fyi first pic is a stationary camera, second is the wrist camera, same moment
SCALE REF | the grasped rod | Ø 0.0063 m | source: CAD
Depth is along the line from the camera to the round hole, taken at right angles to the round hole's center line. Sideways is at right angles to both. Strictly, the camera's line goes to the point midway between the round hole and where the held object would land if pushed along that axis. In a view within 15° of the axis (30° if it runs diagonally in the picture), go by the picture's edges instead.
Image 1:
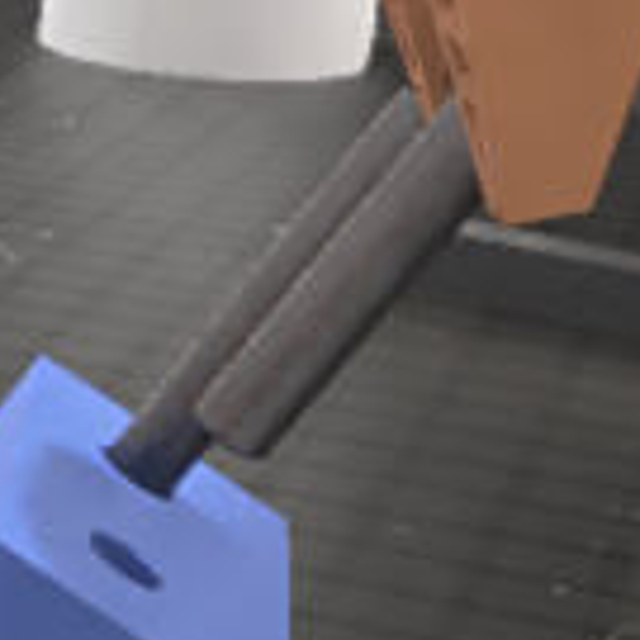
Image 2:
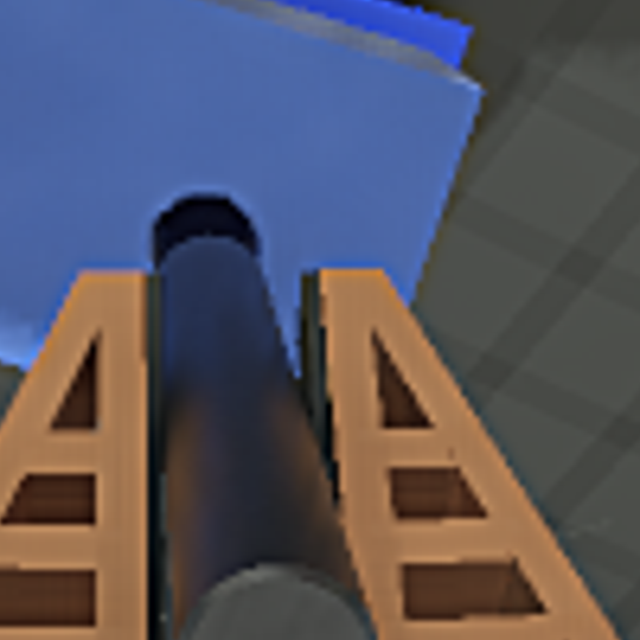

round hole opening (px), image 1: (125, 559)
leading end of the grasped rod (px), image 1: (226, 436)
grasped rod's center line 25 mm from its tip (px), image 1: (448, 172)
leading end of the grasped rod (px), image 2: (209, 287)
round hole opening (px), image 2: (203, 247)
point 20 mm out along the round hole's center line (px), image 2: (215, 311)
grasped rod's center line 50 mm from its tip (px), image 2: (256, 544)
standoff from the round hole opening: 12.6 mm
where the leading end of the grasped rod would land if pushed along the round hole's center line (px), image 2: (202, 249)
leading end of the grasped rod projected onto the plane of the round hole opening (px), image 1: (124, 558)
